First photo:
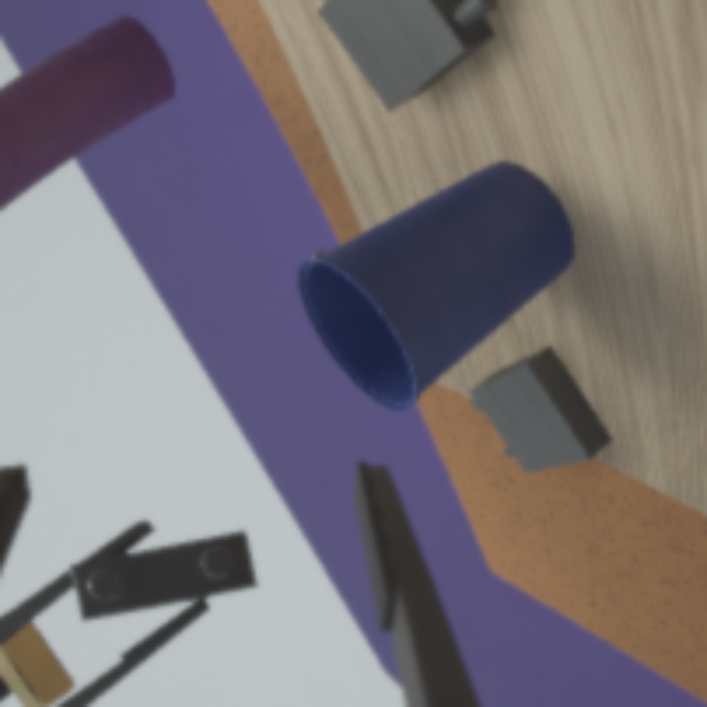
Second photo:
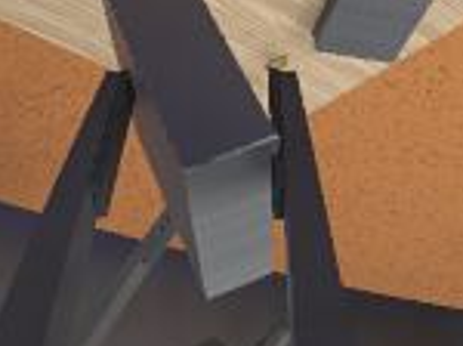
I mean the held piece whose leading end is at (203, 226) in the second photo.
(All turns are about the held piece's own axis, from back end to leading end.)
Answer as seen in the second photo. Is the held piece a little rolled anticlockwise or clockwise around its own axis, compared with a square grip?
Anticlockwise
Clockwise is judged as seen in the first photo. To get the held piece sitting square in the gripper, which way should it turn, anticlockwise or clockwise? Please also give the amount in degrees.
24° anticlockwise
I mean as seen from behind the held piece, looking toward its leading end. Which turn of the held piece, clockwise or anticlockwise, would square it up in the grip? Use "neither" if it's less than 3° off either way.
Clockwise
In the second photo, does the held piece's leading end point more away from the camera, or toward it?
Away
